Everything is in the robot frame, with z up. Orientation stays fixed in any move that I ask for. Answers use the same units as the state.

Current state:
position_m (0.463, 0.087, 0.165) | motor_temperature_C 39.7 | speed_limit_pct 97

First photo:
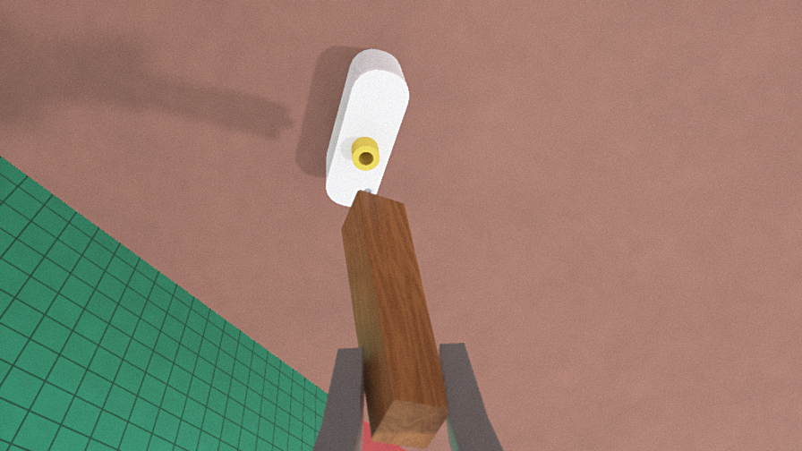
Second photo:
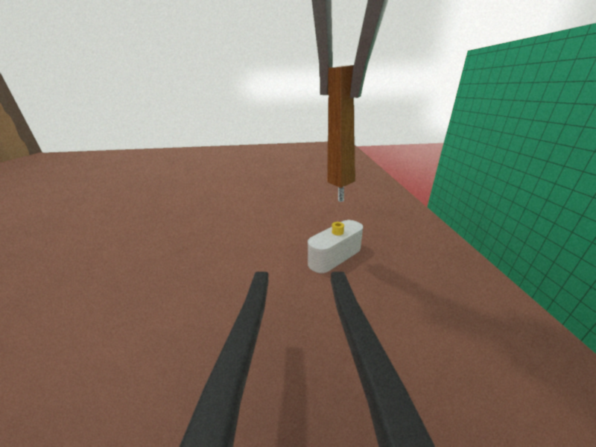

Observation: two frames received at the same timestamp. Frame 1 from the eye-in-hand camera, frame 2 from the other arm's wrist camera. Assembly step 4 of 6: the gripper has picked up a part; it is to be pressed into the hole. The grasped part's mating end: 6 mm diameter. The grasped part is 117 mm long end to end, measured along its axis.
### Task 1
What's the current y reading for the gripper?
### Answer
0.087
